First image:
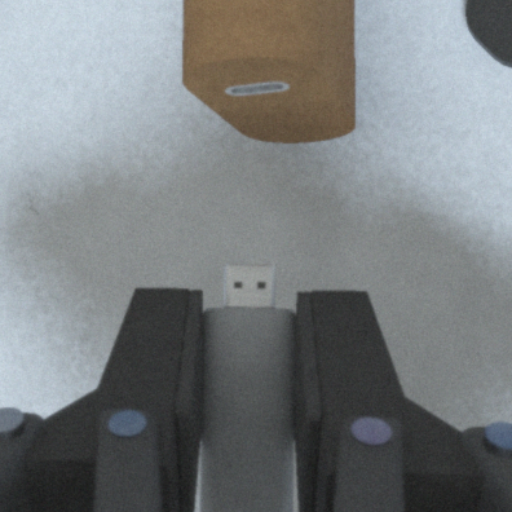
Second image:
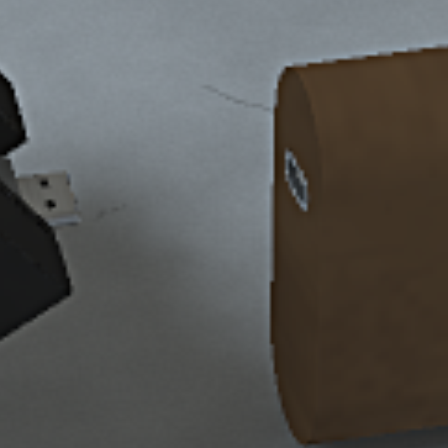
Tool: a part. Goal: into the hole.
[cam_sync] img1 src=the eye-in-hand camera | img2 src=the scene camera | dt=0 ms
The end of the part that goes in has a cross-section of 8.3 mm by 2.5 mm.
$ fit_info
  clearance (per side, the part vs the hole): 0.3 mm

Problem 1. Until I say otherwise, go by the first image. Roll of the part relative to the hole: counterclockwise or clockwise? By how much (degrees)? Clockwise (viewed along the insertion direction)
Clockwise, 17°
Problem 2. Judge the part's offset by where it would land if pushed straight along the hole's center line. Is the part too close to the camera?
Yes.
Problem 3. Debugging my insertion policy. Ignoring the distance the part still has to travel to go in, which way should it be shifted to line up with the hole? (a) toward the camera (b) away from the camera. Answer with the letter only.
b
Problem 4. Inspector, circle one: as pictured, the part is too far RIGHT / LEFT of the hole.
Left
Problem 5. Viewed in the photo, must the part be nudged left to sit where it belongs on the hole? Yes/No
No
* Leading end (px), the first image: (249,265)
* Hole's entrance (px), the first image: (256,88)
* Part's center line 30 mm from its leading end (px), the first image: (247,454)
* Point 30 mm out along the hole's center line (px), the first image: (256,270)
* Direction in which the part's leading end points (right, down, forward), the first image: [0.02, -1.00, 0.07]
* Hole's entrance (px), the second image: (296,180)
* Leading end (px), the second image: (72,197)
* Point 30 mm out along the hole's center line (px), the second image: (68,211)
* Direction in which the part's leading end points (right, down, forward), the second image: [0.97, -0.17, 0.16]
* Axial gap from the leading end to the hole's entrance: 29.3 mm
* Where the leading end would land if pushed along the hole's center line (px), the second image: (296,167)
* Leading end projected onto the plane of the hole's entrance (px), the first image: (250,86)
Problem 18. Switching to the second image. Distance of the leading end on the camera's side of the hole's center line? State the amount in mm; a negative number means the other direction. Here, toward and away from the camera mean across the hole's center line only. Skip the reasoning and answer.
+0.3
